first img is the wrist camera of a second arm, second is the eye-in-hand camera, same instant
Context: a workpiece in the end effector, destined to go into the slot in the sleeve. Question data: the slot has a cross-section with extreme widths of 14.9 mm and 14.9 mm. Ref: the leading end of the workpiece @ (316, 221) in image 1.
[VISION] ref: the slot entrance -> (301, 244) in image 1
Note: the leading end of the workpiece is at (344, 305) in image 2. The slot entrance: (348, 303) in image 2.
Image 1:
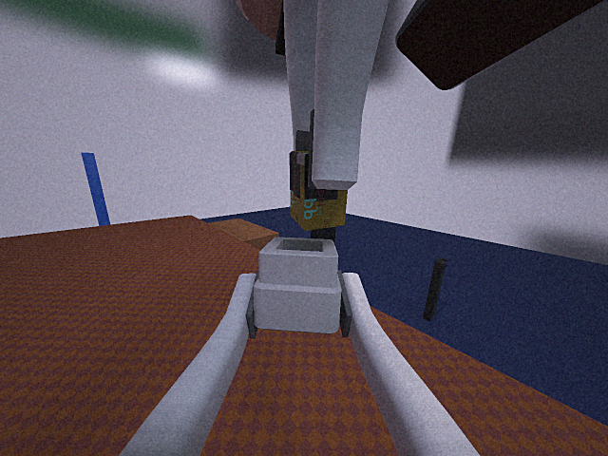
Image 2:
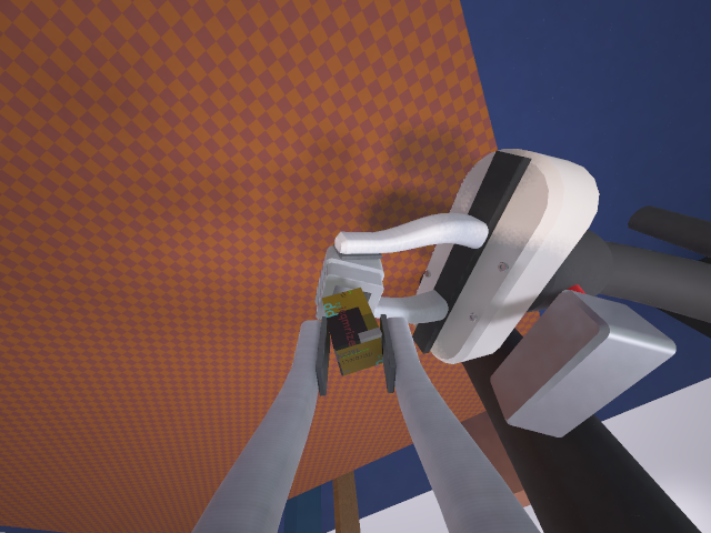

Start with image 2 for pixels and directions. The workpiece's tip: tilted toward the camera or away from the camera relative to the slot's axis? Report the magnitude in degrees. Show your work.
Tip at (344, 305)
20 mm back along its center line: (358, 349)
If it were straight, that would be at (343, 348)
The difference has a component of 3.5 px away from the camera
At about 2.33 px/mm, that's 3.5 / 2.33 = 1.5 mm
Its back end leans asin(1.5 / 20) = 4° that way, so its tip points toward the camera
=> Toward, 4°

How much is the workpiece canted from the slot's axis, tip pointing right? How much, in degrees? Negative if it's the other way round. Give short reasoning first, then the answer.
Tip at (344, 305)
20 mm back along its center line: (358, 349)
If it were straight, that would be at (343, 348)
The difference has a component of 15.5 px right
At about 3.32 px/mm, that's 15.5 / 3.32 = 4.7 mm
Its back end leans asin(4.7 / 20) = 14° that way, so its tip points left
=> -14

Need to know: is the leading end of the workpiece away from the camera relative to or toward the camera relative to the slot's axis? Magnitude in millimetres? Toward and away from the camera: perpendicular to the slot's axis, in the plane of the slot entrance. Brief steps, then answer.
Image 2: tip at (344, 305), slot at (348, 303)
Image 1: tip at (316, 221), slot at (301, 244)
Let g be the gap along the axis, d the offset away from image 2's camera, and s the offset to the right in image 2
s ≈ -1.8 mm
In image 2 it looks 0.6 mm out along the axis: 0.62 g + 0.78 d + 0.01 s = 0.6
In image 1 it looks 8.2 mm out along the axis: 0.97 g - 0.04 d - 0.23 s = 8.2
Solving: g = 7.8 mm, d = -5.4 mm
=> Toward, 5.4 mm

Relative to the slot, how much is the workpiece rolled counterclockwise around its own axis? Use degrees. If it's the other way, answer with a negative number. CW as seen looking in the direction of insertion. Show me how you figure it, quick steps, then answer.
Across its tip, its midline runs from (327, 310) to (360, 300)
Matched to the slot, that would run from (327, 304) to (360, 306)
So it's rolled about 24° counterclockwise
=> 24

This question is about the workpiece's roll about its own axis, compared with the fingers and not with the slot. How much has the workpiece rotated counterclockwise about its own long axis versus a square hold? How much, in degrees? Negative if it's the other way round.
6
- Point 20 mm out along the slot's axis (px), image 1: (303, 184)
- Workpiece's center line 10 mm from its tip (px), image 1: (316, 193)
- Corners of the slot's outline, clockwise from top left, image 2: (335, 285), (371, 293), (360, 320), (326, 313)
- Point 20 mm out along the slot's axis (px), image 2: (349, 340)
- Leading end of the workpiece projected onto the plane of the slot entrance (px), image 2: (344, 293)
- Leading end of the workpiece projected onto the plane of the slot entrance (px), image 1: (315, 243)

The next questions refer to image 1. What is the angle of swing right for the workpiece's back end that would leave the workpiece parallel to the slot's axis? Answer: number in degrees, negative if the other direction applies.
1

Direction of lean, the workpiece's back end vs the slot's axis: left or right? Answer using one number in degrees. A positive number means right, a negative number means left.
-1
